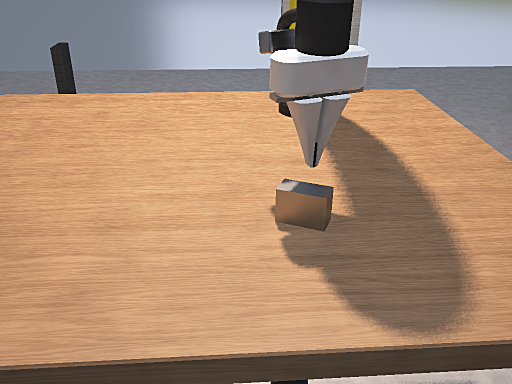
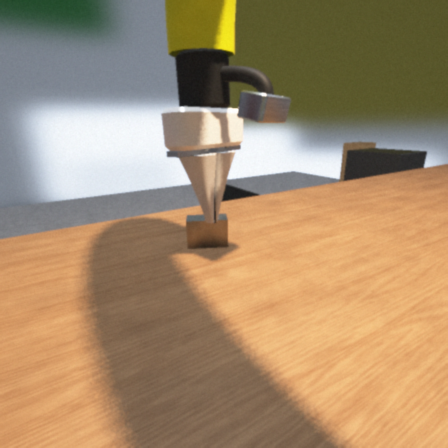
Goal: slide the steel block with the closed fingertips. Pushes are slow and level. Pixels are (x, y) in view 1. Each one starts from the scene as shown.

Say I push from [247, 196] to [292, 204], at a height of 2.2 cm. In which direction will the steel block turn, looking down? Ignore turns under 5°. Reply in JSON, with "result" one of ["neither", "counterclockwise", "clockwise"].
{"result": "counterclockwise"}

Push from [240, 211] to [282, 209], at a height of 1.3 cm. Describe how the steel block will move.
It slides along with almost no turn.

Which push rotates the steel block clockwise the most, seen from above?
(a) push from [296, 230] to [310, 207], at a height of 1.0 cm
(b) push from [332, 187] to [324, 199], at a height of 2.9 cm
(b)
